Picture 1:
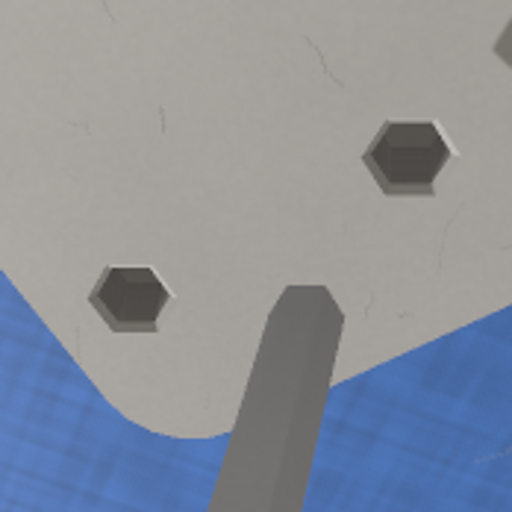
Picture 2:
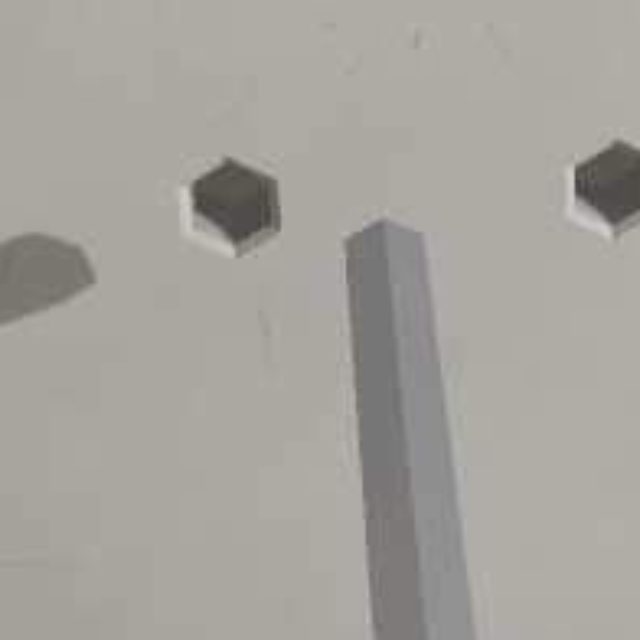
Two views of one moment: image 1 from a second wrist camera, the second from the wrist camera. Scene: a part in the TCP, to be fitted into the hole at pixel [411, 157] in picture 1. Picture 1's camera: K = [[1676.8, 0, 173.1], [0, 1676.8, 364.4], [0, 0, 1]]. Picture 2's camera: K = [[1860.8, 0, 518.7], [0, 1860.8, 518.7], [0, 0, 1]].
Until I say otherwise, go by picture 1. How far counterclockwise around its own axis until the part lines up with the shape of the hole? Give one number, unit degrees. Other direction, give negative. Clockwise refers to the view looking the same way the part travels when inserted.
0
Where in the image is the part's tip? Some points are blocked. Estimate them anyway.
(307, 313)
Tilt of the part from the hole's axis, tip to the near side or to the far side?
far side
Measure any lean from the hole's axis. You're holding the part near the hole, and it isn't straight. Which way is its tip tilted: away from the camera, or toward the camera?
away
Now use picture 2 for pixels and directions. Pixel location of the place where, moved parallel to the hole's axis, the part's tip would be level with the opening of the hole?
(375, 173)
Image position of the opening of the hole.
(229, 209)
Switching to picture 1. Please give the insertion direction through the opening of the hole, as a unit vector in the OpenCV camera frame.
[0.11, -0.58, 0.81]
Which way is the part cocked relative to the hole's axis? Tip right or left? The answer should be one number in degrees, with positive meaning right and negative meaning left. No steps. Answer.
4
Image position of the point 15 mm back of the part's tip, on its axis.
(285, 395)
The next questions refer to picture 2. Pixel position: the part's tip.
(384, 252)
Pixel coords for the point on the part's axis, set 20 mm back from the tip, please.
(402, 427)
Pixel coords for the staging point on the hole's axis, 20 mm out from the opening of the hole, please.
(226, 331)
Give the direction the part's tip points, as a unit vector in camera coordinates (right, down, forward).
[-0.11, -0.68, 0.72]
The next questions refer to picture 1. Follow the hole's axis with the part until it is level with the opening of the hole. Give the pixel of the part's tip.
(314, 233)
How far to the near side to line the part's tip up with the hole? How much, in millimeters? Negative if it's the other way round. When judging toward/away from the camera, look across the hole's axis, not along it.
8
